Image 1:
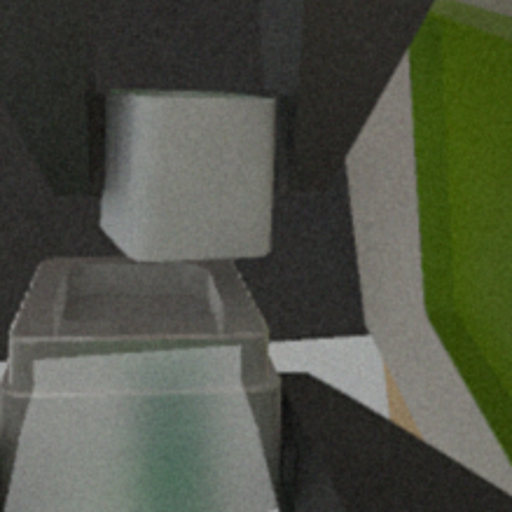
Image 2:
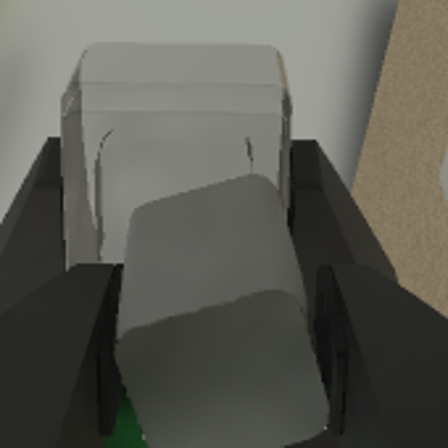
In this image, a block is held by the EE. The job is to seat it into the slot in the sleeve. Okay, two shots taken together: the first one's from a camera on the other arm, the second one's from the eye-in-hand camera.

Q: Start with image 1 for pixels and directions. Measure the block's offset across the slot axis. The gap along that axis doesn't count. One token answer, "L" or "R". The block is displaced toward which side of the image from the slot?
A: R
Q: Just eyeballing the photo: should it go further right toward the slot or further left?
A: It should go further left.
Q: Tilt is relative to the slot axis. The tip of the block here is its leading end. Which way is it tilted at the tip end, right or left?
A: left
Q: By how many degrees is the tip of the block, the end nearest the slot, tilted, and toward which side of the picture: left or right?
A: 3° to the left
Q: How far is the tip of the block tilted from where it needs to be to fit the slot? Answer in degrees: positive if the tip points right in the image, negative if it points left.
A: -3°
